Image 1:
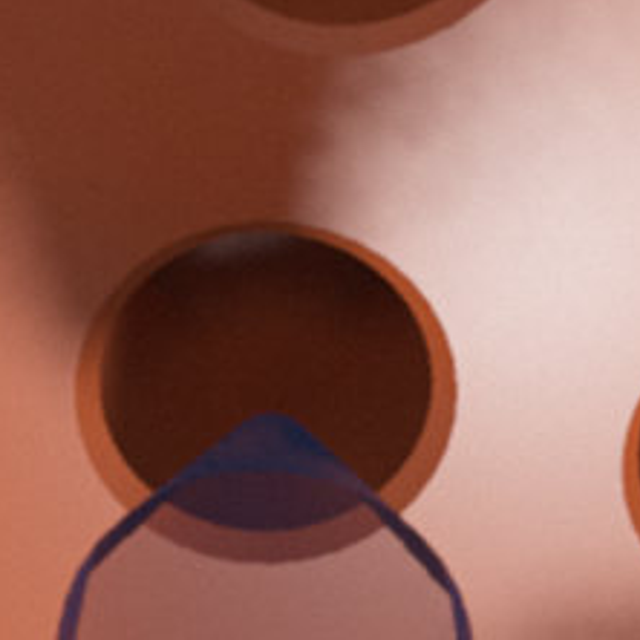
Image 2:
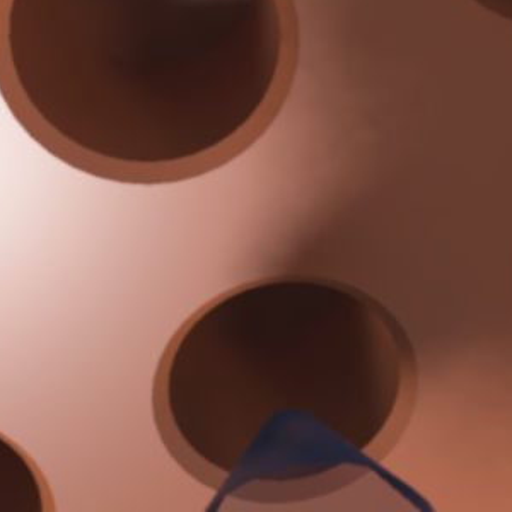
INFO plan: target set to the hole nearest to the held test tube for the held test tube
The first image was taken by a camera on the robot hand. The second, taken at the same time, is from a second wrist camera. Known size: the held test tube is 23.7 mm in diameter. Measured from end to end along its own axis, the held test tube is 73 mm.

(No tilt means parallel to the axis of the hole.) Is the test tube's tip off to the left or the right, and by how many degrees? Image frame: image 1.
The right, 2°
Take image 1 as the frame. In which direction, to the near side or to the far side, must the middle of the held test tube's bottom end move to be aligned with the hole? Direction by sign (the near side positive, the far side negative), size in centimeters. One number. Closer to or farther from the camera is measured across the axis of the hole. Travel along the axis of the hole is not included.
0.05
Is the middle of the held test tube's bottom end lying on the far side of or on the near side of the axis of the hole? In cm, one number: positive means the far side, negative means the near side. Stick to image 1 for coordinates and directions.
0.05
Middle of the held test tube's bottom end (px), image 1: (271, 451)
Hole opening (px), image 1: (266, 398)
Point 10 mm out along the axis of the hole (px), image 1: (268, 476)
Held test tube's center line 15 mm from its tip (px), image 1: (266, 587)
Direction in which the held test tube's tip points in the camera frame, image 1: [0.04, -0.23, 0.97]
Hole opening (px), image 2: (287, 393)
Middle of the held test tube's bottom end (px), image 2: (289, 434)
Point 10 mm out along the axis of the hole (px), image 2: (296, 454)
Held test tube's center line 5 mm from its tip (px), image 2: (294, 464)
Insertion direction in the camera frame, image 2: [-0.14, -0.33, 0.93]
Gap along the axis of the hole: 0.62 cm
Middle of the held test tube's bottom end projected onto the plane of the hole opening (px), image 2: (284, 397)
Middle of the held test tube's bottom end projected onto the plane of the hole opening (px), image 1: (269, 404)
